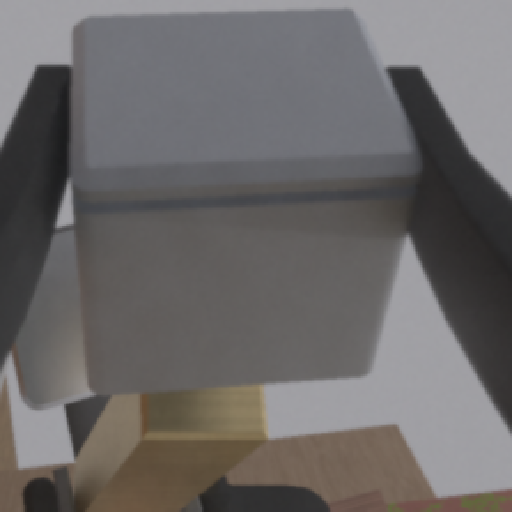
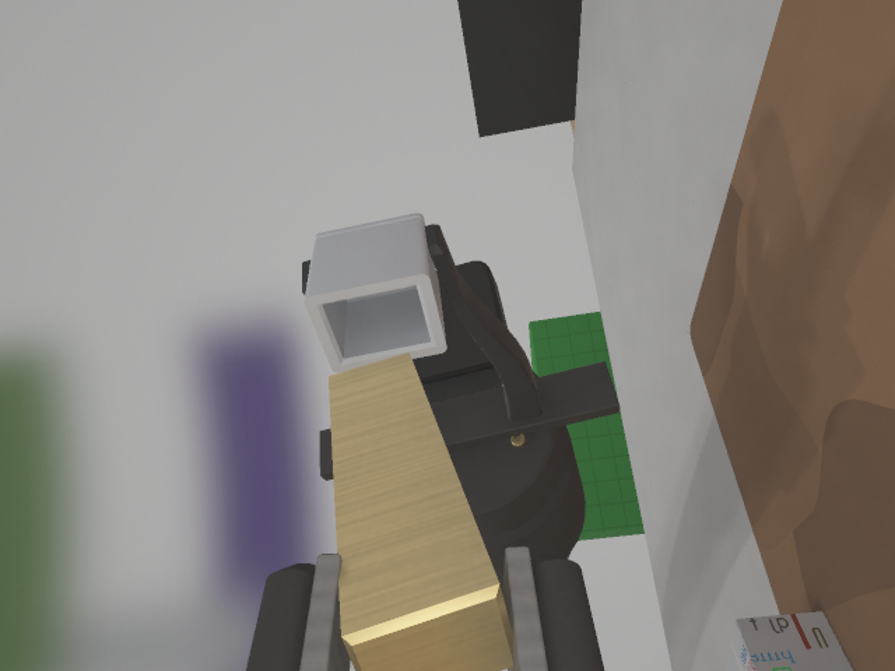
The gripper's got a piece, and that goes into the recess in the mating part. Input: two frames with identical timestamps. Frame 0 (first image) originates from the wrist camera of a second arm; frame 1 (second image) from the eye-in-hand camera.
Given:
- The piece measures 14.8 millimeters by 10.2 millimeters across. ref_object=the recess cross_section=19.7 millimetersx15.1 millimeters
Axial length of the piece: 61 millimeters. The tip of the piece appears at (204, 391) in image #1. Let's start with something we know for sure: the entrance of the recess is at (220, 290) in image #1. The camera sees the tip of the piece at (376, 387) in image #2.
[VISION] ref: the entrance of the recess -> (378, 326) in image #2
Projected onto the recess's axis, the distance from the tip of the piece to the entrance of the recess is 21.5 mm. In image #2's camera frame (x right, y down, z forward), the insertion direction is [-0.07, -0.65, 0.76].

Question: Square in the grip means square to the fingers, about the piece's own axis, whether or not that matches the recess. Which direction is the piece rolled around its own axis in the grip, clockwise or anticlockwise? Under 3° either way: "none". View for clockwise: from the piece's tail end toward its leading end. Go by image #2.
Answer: Anticlockwise

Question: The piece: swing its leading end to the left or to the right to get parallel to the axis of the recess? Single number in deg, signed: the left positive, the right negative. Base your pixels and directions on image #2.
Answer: -5

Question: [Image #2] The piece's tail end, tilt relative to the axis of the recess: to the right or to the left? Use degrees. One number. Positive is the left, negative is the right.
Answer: -5

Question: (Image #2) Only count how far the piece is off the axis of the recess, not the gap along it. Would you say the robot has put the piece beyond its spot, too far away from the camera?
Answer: No

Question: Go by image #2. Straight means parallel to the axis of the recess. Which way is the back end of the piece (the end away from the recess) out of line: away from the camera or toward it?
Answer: Toward it
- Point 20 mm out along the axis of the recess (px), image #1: (212, 406)
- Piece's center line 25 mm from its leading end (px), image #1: (160, 442)
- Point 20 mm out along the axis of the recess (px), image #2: (377, 393)
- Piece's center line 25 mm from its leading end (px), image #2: (392, 457)
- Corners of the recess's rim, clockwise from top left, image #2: (321, 307), (416, 288), (431, 344), (343, 361)
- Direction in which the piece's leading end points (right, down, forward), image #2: [-0.19, -0.35, 0.92]
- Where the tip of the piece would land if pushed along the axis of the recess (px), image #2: (377, 315)
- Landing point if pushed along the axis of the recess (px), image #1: (212, 268)

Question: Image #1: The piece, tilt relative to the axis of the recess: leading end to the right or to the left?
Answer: Right

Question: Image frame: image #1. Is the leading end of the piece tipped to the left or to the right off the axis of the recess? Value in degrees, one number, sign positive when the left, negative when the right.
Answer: -13

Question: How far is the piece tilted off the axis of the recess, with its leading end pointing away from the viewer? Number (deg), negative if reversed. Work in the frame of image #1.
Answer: -16

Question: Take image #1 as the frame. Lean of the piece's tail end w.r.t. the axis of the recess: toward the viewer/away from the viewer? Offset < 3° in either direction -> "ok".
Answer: Away

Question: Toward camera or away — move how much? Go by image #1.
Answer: 2.7 mm toward the camera.

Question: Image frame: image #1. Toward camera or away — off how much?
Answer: 2.7 mm away from the camera.
